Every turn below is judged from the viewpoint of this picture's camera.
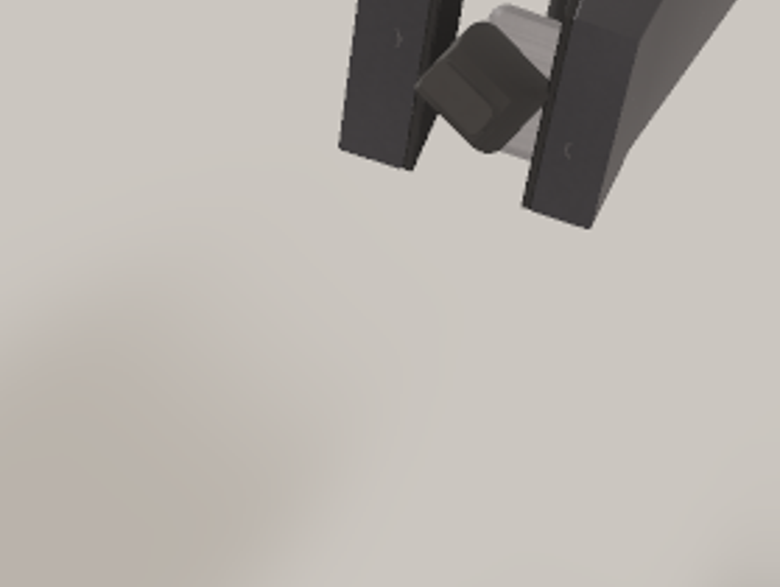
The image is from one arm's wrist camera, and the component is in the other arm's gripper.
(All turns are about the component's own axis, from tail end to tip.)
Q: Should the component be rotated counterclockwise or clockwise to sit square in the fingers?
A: counterclockwise
